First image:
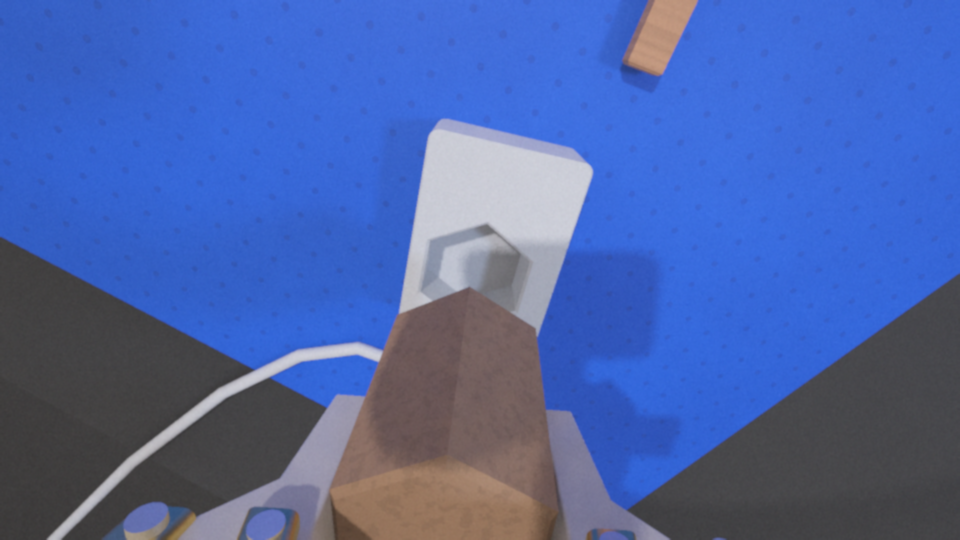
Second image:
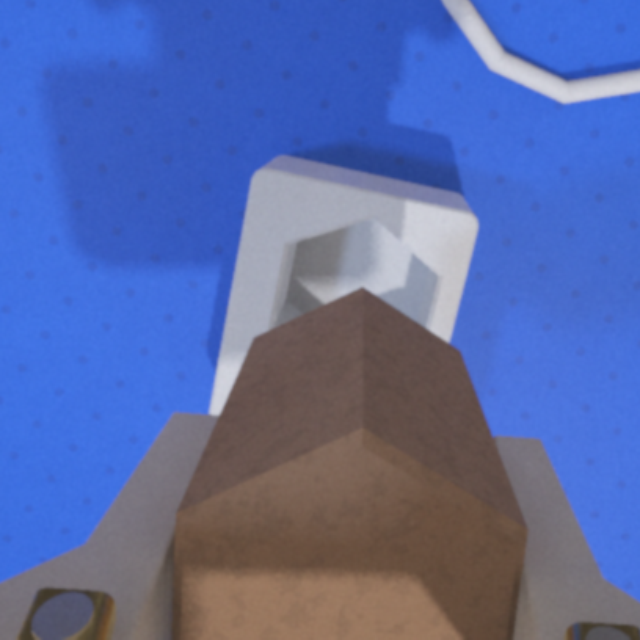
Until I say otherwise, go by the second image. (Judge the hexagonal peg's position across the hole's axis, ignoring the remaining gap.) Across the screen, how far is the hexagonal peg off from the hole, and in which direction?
2 mm to the right

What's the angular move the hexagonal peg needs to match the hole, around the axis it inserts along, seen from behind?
8 degrees clockwise

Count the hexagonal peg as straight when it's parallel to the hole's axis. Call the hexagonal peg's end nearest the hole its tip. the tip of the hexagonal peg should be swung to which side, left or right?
right

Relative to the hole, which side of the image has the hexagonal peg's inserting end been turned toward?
Left

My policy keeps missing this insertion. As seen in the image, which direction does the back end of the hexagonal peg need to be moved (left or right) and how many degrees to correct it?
Left, 2 degrees

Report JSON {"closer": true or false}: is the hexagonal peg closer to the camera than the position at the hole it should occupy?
{"closer": false}

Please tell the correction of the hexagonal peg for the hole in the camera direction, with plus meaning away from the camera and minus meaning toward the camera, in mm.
-1 mm
